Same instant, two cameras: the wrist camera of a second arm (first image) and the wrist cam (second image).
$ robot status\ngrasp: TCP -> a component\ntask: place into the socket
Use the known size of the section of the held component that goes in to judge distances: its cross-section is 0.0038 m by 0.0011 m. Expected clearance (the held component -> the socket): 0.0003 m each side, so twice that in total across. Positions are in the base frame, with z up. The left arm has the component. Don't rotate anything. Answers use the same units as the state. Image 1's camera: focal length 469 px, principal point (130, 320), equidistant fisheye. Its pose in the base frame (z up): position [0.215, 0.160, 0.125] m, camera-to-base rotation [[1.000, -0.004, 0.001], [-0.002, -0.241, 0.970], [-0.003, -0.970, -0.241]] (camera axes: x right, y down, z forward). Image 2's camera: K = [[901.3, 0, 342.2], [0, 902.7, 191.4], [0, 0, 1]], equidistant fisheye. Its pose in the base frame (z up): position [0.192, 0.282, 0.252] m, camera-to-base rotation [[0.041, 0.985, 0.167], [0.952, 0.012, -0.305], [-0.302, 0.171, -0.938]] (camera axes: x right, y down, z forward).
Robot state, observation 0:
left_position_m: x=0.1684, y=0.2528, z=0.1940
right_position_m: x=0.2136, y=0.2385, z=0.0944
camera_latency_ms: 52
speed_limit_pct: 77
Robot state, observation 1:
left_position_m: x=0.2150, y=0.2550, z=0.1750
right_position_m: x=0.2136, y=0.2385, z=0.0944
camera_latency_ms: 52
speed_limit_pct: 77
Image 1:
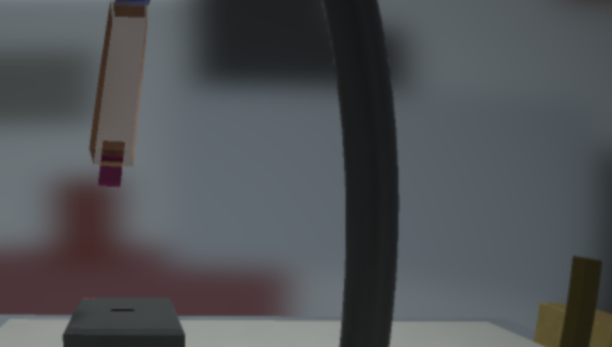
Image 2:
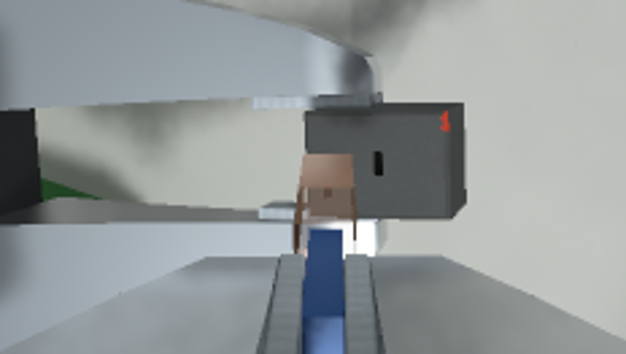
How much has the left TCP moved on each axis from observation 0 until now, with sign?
x=0.0466, y=0.0022, z=-0.0190
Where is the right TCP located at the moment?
x=0.2136, y=0.2385, z=0.0944
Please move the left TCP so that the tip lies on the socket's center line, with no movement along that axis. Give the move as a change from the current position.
x=0.0022, y=0.0016, z=0.0000
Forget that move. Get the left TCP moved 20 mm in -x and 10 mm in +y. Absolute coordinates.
x=0.1950, y=0.2650, z=0.1750
